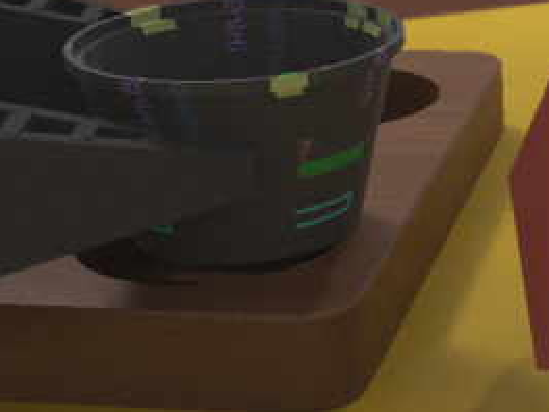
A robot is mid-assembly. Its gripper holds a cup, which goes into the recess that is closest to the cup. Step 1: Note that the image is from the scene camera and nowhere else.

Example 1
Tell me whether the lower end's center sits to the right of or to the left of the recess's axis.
right
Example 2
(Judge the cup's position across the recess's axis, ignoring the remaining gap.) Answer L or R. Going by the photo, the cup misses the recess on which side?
R
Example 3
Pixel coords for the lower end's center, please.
[247, 221]
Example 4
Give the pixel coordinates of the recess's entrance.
[211, 231]
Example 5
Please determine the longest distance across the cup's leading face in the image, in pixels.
229 px
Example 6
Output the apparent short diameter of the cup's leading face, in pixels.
80 px
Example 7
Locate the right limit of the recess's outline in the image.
[348, 219]
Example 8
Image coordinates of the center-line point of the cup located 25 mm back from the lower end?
[237, 64]
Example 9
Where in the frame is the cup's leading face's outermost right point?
[360, 211]
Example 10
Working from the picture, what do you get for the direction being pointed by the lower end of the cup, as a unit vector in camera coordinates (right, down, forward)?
[0.03, 0.98, 0.17]
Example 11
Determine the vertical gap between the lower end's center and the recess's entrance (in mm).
1 mm
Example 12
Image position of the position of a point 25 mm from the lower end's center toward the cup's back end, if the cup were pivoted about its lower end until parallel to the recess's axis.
[237, 64]
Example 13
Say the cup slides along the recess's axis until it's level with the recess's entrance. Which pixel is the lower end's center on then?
[247, 229]
